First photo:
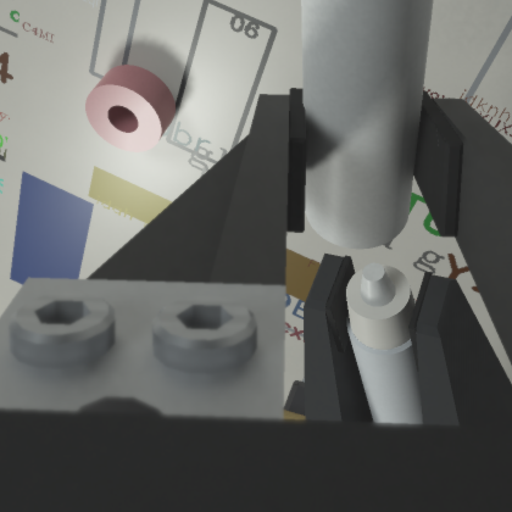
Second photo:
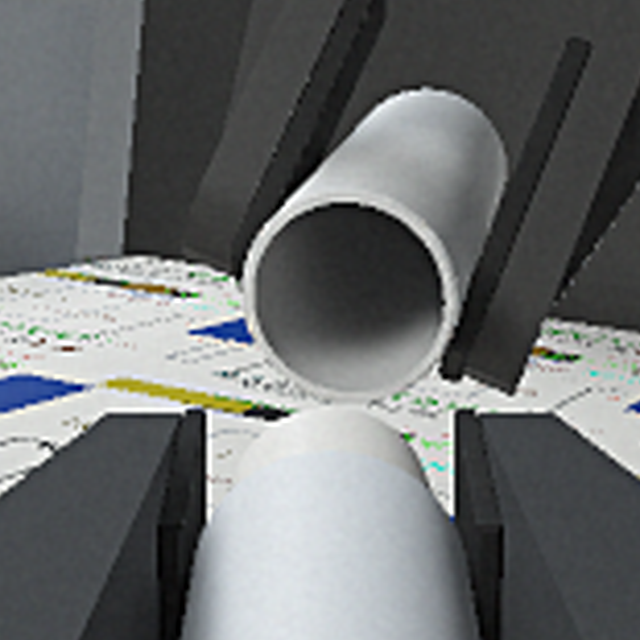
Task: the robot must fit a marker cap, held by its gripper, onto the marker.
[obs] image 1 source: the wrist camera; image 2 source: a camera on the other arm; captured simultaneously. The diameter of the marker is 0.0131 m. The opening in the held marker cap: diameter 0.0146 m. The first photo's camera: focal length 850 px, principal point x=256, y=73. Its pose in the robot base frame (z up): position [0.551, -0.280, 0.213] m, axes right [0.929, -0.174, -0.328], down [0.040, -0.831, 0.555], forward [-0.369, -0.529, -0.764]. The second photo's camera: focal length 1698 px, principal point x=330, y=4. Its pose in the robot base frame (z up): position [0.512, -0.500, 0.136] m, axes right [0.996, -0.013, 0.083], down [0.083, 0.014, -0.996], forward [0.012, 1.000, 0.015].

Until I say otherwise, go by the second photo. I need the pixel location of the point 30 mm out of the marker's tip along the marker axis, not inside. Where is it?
x=330, y=307
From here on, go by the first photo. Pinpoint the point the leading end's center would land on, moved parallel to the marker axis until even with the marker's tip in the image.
x=375, y=288
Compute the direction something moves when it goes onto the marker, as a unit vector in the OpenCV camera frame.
[0.22, 0.73, 0.64]
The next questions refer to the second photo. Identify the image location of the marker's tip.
x=330, y=461
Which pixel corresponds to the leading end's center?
x=348, y=297
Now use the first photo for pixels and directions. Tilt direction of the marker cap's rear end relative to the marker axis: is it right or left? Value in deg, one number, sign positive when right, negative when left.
10
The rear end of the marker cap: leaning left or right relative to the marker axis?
right
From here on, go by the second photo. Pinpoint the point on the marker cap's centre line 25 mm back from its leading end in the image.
x=392, y=225
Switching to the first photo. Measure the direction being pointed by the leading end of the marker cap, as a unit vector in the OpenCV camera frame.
[0.05, 0.74, 0.67]
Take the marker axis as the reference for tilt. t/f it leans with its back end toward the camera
true
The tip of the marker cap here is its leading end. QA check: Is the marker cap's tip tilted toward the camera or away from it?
The tip is tilted 2° away from the camera.
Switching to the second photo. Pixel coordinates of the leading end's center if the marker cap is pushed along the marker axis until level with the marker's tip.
x=351, y=411
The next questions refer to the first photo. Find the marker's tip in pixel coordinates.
x=373, y=272
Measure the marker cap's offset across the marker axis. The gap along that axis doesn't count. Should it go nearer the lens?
No
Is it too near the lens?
Yes
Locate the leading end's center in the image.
x=356, y=207
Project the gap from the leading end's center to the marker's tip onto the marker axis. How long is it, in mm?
22.6 mm
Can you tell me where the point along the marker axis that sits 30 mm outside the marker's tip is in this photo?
x=347, y=160
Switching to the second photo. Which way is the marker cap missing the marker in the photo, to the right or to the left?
It's missing it to the right.
